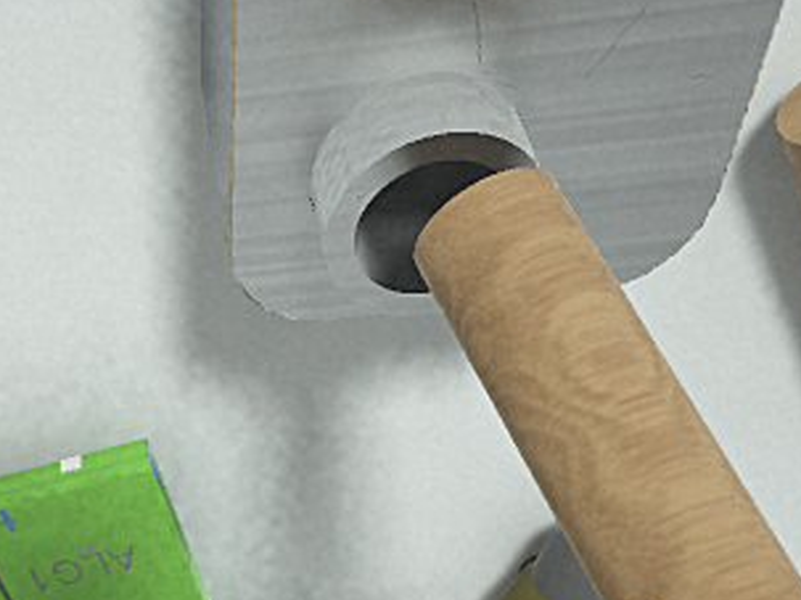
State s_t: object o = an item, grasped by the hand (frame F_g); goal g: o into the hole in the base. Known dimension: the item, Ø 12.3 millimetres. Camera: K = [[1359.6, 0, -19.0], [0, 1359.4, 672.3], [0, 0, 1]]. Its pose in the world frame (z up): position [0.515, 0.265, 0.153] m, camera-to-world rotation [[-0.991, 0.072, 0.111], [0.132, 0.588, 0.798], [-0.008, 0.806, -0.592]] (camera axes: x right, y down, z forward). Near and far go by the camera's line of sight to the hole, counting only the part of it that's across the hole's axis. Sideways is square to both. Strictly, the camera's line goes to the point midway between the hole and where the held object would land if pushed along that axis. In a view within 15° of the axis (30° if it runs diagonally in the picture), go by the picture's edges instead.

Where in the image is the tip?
(484, 224)
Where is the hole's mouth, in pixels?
(433, 229)
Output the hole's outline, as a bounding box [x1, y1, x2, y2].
[353, 159, 516, 293]
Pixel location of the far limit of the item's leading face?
(491, 262)
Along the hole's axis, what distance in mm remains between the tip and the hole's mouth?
5.9 mm
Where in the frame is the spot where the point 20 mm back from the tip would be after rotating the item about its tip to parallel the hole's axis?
(540, 385)
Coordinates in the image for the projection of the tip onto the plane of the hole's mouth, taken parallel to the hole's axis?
(469, 182)
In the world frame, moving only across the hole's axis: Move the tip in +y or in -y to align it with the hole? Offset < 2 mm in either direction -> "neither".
+y
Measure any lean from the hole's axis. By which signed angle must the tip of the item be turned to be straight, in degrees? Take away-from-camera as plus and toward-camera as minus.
+18.7°
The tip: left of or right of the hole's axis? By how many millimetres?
4.0 mm right
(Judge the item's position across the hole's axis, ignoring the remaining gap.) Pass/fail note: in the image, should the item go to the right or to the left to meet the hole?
To the left
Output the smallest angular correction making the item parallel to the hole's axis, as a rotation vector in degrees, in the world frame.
[14, 16, 0]
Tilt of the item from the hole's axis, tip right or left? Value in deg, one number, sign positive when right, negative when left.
-9.2
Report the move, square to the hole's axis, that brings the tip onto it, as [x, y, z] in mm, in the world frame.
[2.5, 4.5, 0.0]
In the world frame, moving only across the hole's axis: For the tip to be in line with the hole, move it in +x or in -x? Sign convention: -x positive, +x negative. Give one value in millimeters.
-2.5
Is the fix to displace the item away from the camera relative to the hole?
Yes
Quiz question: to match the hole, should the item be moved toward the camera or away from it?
Away from it
